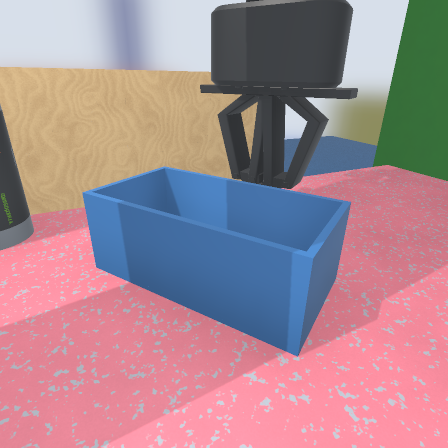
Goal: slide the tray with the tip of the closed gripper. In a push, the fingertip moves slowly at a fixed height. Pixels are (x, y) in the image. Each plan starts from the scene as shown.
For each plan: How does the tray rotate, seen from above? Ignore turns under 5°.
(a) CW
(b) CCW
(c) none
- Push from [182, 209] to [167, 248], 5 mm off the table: b
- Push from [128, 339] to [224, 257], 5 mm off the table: c
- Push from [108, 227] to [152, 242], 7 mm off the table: c
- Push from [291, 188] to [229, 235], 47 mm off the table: a
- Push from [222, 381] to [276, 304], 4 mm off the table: b
